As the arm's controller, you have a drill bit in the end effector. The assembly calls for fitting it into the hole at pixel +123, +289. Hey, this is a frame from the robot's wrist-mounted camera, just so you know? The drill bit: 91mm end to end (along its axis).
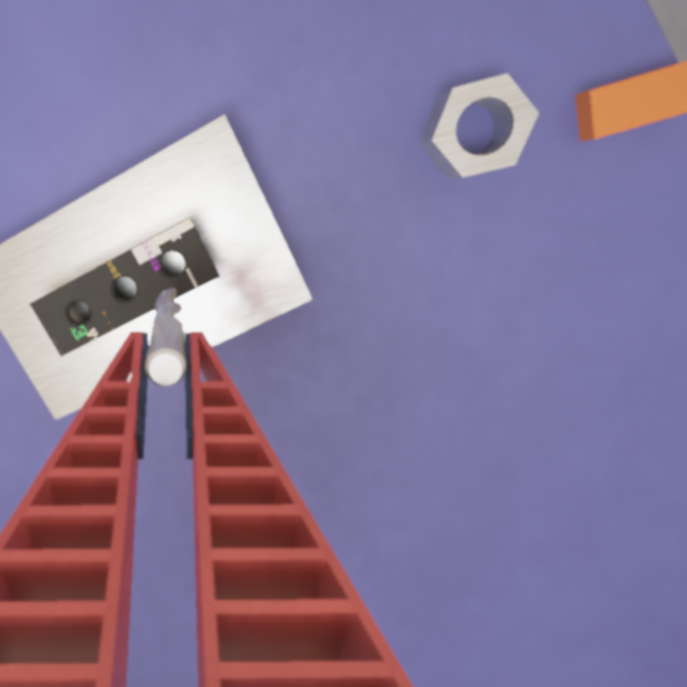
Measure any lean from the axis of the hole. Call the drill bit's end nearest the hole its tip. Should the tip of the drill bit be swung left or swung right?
It should be swung right.

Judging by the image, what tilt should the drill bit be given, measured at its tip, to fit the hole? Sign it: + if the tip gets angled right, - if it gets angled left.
7.4°

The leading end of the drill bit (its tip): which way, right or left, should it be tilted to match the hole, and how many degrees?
Right, 7.4°

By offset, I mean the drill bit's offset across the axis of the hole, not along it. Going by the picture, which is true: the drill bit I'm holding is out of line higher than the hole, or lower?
lower

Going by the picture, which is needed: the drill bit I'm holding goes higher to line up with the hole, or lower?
higher

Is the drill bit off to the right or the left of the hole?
It's off to the right.

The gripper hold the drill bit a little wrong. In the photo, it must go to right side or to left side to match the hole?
Left side
